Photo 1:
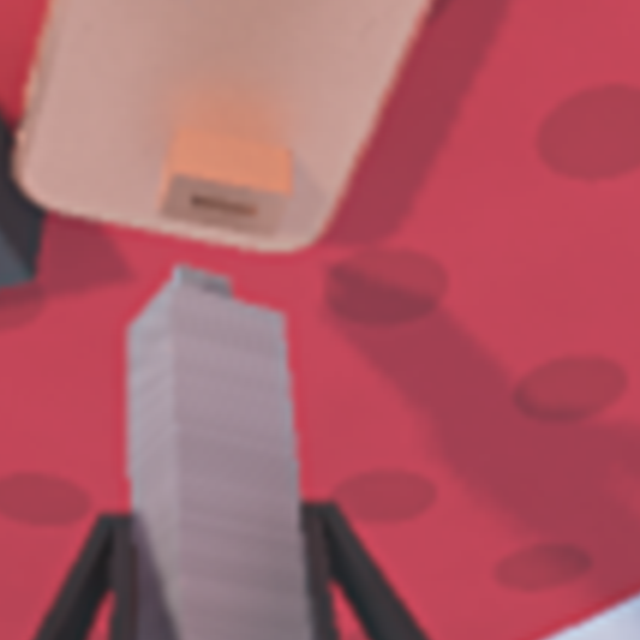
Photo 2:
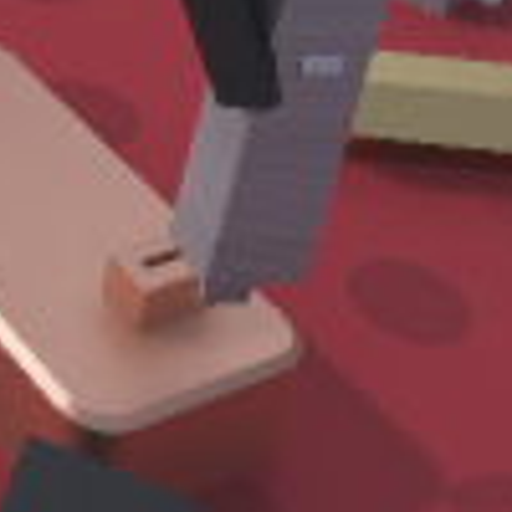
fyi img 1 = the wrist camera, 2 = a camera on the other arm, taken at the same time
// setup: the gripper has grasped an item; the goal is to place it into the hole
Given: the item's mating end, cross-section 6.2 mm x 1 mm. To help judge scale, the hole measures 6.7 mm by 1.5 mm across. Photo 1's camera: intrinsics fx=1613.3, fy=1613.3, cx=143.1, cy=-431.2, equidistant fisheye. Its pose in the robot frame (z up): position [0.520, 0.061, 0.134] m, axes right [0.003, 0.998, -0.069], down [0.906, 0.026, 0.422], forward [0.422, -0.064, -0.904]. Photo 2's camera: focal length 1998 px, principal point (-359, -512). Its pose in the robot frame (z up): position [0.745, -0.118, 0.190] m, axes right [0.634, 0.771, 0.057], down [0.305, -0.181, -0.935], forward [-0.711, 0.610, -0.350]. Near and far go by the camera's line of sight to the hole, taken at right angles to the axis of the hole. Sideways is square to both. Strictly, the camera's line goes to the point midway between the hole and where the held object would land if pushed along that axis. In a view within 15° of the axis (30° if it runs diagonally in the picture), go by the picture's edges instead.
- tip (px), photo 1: (202, 273)
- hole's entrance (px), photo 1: (224, 206)
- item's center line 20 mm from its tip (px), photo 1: (211, 431)
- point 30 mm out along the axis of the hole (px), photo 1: (212, 450)
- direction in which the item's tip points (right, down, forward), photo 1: [-0.02, -0.45, 0.89]
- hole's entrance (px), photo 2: (165, 257)
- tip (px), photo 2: (222, 301)
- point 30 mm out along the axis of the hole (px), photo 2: (204, 50)
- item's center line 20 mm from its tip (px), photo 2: (263, 159)
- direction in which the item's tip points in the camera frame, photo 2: [-0.14, 0.94, 0.31]
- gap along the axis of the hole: 1.3 mm
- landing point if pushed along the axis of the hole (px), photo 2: (220, 310)
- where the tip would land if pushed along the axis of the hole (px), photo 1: (202, 264)
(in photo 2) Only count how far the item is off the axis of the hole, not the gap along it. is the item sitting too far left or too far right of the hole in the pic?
too far right
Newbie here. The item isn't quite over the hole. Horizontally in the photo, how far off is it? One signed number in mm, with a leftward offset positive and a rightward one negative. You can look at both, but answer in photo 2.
-7.2 mm
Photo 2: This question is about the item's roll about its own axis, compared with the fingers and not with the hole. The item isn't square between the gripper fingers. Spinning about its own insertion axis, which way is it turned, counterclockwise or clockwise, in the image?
clockwise
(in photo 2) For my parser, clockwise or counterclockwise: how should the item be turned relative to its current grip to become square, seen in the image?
counterclockwise
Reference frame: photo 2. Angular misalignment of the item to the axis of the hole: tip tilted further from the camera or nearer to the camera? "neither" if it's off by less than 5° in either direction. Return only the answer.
neither
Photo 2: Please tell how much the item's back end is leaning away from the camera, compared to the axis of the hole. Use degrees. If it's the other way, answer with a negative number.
4
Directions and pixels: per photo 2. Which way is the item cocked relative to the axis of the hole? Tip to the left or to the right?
left
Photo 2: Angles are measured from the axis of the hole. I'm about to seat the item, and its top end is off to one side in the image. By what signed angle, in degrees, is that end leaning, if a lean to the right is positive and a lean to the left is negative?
4°
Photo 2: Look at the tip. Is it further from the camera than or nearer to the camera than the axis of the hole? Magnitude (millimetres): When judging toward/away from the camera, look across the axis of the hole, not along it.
6.2 mm nearer
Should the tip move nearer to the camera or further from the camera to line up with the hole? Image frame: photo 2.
further
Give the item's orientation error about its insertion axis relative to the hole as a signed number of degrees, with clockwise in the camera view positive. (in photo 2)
14°
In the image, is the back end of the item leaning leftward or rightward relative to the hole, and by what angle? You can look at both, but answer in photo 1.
Rightward, 5°
